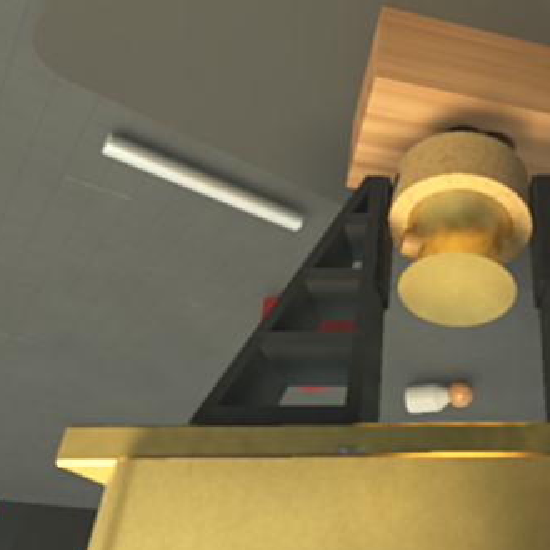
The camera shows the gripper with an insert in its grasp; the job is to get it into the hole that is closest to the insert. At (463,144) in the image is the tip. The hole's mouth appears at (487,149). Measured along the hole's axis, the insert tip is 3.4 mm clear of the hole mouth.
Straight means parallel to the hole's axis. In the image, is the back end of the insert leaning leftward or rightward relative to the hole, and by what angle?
Leftward, 2°
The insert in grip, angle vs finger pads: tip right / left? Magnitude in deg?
2° right
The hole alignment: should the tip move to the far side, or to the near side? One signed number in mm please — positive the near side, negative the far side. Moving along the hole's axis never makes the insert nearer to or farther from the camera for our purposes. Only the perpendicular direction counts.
-6.2
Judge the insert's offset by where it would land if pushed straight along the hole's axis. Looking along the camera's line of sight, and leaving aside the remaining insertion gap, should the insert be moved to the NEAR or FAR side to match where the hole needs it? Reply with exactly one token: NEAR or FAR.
FAR
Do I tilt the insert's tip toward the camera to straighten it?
Yes.
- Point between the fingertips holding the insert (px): (460,191)
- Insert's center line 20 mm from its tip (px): (461,202)
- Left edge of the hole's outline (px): (459,150)
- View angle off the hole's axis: 51°
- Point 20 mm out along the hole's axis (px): (490,216)
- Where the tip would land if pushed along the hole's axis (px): (463,133)
